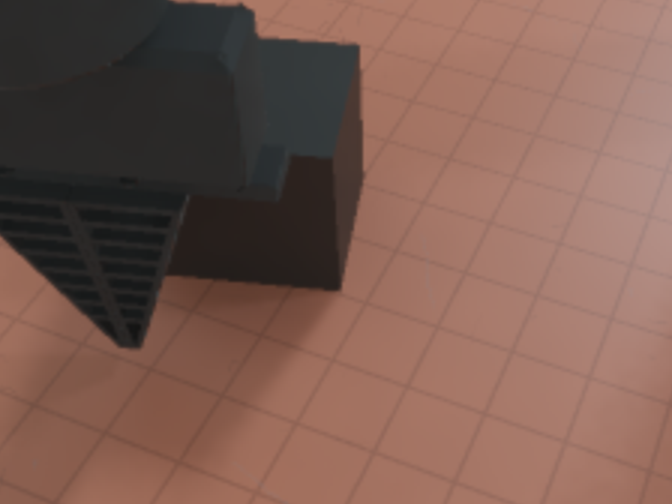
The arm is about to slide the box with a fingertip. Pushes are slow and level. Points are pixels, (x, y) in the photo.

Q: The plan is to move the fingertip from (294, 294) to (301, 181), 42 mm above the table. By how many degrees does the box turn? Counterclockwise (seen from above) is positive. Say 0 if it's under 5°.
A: 6

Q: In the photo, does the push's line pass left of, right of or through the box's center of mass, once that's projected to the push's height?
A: Right of it

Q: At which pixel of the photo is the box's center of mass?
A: (260, 161)
